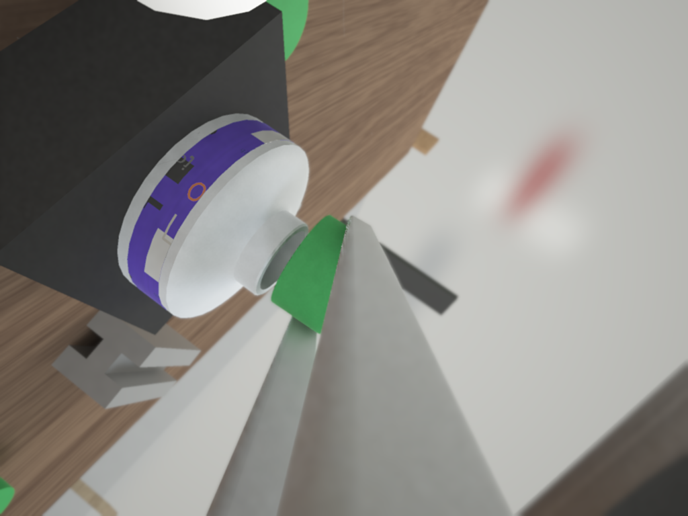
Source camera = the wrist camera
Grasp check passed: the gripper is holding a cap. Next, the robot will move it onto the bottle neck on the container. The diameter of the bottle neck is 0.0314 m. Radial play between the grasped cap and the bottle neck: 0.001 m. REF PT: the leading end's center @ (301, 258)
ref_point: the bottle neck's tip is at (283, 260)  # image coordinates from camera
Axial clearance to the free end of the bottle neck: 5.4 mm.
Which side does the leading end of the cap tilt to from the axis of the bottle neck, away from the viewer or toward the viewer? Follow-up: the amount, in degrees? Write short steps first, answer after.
If it were straight, the cap would be seen about 78° from end-on
It's seen about 81° from end-on
Its tail end leans 81 - 78 = 3° away from the viewer, so its leading end points toward the viewer
Answer: toward, 3°
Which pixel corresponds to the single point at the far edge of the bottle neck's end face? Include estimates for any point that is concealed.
(291, 265)
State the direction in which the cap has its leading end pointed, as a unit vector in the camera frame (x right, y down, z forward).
[-0.83, -0.55, 0.05]
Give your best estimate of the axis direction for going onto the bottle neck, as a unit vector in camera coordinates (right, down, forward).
[-0.82, -0.57, 0.11]
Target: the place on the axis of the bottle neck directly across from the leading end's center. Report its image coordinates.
(295, 269)
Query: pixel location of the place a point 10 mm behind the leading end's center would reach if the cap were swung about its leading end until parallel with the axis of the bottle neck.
(324, 274)
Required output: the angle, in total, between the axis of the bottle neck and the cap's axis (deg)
4°
